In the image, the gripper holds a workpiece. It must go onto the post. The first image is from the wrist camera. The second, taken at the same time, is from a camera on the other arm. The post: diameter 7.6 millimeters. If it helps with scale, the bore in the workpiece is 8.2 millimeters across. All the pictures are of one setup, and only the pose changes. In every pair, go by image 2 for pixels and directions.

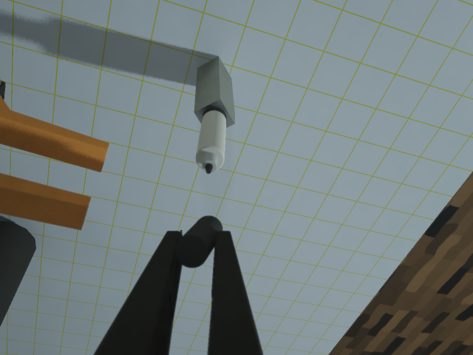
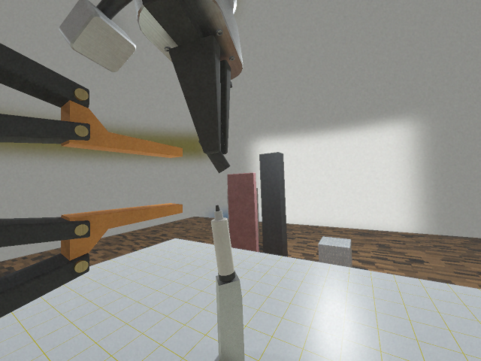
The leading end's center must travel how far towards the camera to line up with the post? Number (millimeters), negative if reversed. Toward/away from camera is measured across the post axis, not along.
-2
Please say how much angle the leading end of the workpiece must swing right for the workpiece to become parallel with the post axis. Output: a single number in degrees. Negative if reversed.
-25

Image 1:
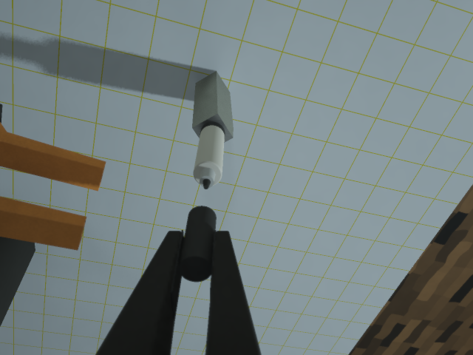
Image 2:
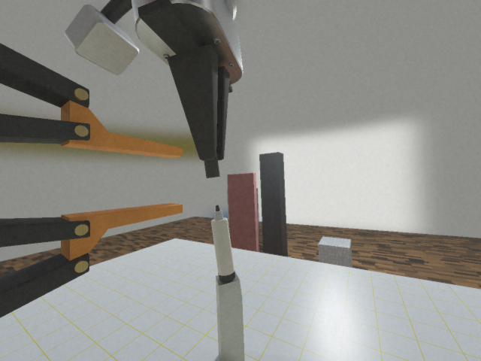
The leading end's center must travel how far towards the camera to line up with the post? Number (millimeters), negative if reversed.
0
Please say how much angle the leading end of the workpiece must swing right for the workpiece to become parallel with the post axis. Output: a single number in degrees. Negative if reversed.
0

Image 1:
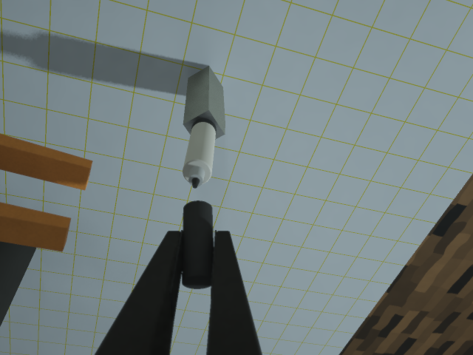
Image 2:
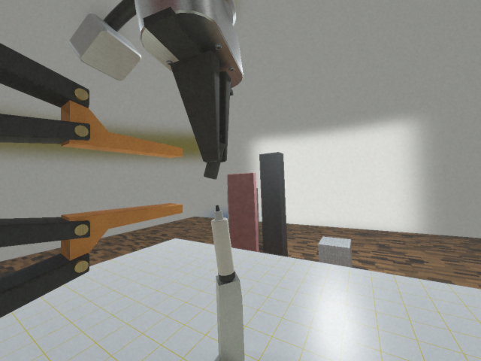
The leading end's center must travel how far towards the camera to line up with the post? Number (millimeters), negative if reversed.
5
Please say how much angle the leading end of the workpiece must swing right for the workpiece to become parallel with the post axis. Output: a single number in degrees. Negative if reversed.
21

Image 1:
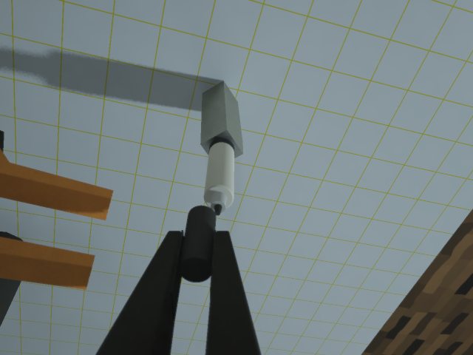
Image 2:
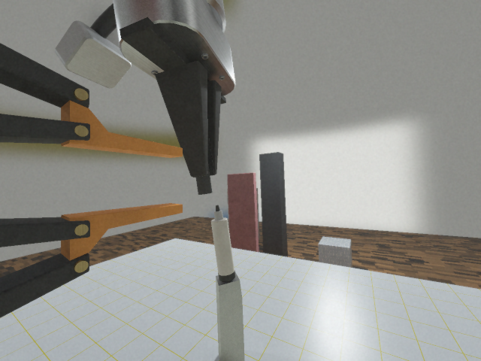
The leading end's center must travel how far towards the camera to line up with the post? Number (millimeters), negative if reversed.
-3
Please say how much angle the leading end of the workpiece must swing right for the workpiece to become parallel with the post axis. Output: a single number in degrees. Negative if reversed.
0

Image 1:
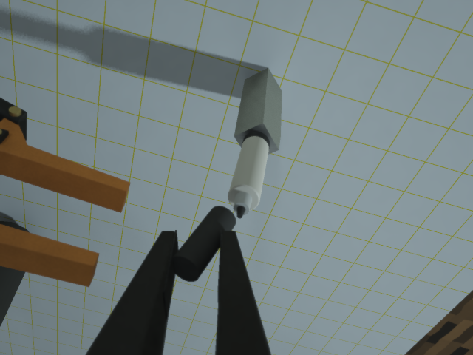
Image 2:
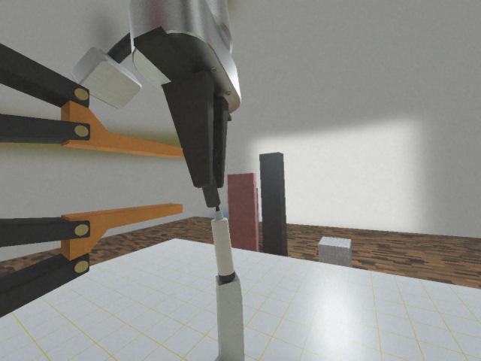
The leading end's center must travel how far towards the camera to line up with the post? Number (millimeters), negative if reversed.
-6
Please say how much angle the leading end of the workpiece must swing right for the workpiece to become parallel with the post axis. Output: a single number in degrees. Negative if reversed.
-6

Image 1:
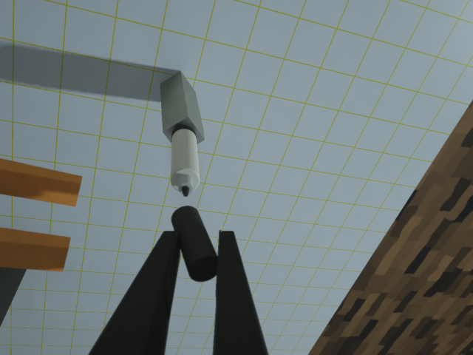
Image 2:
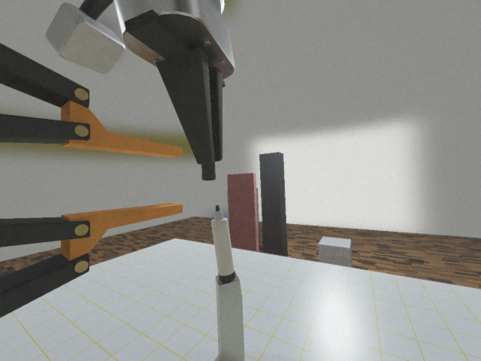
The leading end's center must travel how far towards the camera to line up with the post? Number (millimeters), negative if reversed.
1
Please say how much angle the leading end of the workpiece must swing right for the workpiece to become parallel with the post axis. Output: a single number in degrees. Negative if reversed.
5
